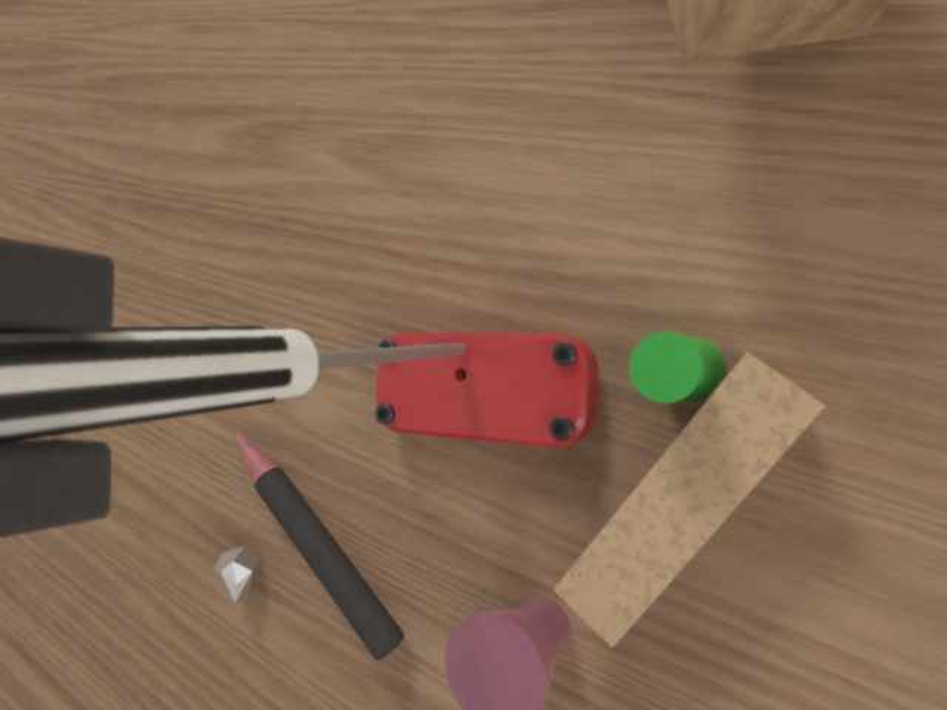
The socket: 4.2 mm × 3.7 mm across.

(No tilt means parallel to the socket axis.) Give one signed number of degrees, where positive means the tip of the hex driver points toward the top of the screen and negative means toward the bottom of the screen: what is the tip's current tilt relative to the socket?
5

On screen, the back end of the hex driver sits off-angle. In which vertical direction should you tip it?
Up

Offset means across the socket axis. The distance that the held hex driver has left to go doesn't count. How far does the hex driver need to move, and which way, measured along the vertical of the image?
7 mm toward the bottom

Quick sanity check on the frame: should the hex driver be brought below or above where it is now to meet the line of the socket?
Below

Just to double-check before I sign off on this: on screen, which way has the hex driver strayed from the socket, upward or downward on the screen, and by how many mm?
Upward, 7 mm
